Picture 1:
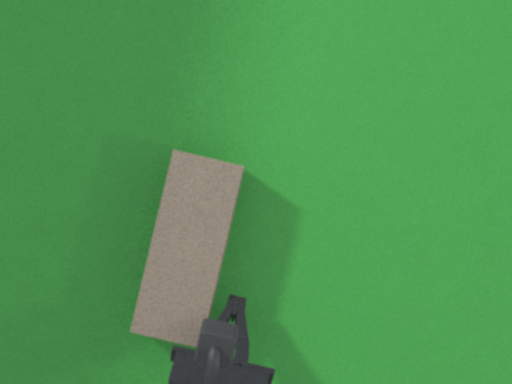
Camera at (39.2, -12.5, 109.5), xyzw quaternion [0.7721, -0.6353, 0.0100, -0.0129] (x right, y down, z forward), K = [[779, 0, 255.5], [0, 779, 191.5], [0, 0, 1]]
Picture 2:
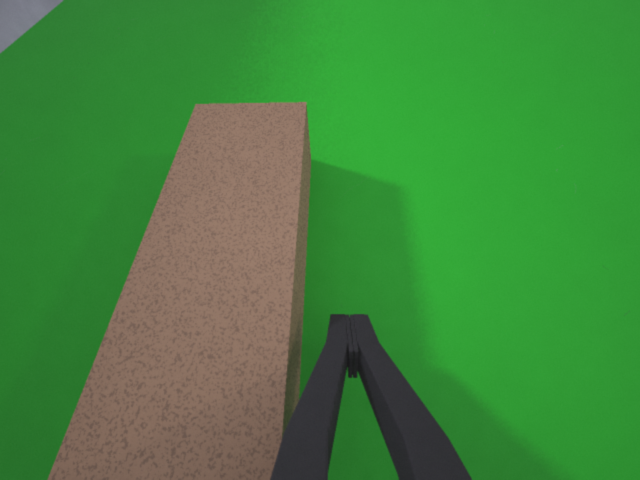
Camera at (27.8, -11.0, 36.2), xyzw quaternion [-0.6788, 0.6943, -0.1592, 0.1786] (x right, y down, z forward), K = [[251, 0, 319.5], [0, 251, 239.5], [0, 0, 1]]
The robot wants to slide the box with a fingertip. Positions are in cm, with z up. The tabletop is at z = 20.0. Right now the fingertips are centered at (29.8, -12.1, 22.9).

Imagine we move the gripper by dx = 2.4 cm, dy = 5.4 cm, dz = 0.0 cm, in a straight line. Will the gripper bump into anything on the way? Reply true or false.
true

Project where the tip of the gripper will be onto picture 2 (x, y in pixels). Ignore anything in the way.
(248, 283)

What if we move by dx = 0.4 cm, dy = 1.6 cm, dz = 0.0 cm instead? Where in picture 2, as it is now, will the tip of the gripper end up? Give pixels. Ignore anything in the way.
(317, 319)

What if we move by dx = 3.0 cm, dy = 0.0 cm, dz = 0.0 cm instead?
(345, 269)
